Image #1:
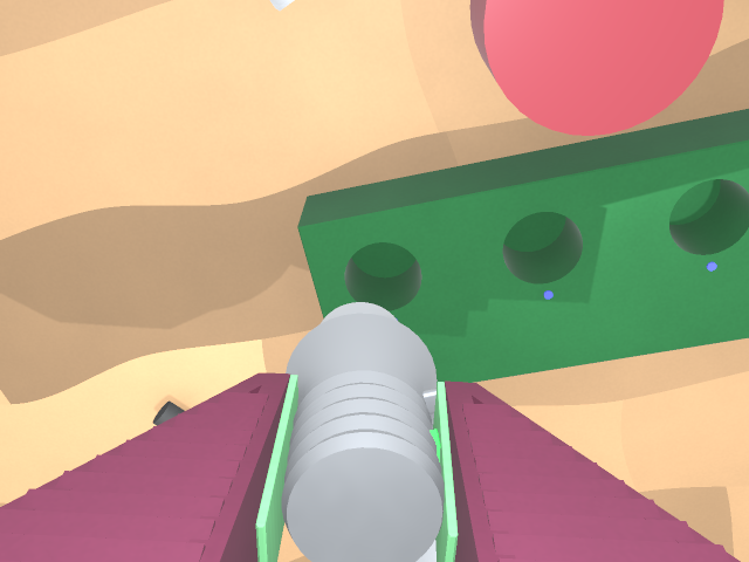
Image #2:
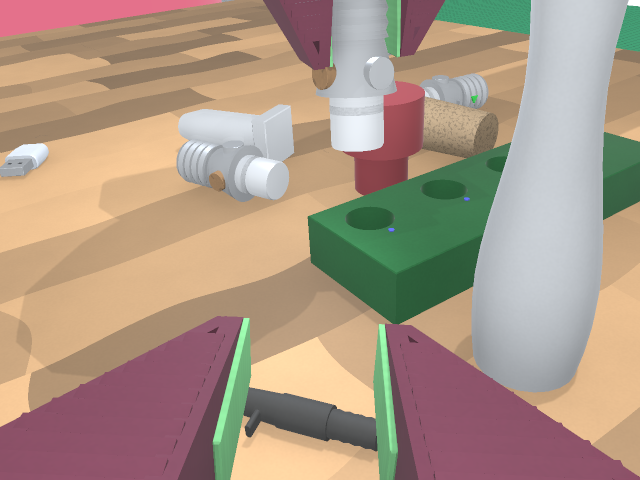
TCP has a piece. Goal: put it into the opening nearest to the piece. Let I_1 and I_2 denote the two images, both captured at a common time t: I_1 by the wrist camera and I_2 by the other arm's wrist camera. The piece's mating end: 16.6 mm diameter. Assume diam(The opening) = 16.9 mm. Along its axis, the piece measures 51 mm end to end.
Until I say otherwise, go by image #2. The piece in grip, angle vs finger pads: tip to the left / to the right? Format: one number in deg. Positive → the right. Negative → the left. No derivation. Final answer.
-3
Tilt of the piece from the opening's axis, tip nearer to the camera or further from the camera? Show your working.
If it were straight, the piece would be seen about 69° from end-on
It's seen about 77° from end-on
Its tail end leans 77 - 69 = 8° further from the camera, so its tip points nearer to the camera
So: Nearer
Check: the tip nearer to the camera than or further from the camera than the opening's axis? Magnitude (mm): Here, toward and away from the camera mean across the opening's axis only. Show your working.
Image #2: tip at (357, 145), opening at (369, 218)
Image #1: tip at (359, 342), opening at (383, 277)
Let g be the gap along the axis, d the offset away from image #2's camera, and s the offset to the right in image #2
s ≈ -3.6 mm
In image #2 it looks 22.9 mm out along the axis: 0.88 g + 0.47 d = 22.9
In image #1 it looks 12.1 mm out along the axis: 0.45 g - 0.81 d + 0.37 s = 12.1
Solving: g = 26.9 mm, d = -1.6 mm
So: Nearer, 1.6 mm
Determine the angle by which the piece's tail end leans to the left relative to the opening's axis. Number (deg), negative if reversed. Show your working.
Tip at (357, 145)
30 mm back along its center line: (354, 46)
If it were straight, that would be at (355, 48)
The difference has a component of 0.9 px to the left
At about 3.4 px/mm, that's 0.9 / 3.4 = 0.3 mm
Its tail end leans asin(0.3 / 30) = 1° that way, so its tip points to the right
So: 1
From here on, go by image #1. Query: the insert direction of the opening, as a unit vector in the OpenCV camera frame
[0.03, -0.45, 0.89]
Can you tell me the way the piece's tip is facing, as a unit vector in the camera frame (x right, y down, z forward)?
[-0.03, -0.33, 0.94]
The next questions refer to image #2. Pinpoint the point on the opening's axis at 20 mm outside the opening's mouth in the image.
(369, 163)
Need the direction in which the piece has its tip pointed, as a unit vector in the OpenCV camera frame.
[0.05, 0.93, 0.37]
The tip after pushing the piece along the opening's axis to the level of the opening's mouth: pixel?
(359, 220)
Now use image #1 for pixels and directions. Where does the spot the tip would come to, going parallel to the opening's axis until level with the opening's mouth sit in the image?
(365, 277)
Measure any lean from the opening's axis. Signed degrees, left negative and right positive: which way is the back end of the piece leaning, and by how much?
+3°
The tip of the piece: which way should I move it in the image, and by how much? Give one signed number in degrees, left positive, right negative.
-3°
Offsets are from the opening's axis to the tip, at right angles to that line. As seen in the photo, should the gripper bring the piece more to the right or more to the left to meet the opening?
It should bring it more to the right.
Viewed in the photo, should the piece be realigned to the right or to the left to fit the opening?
Right
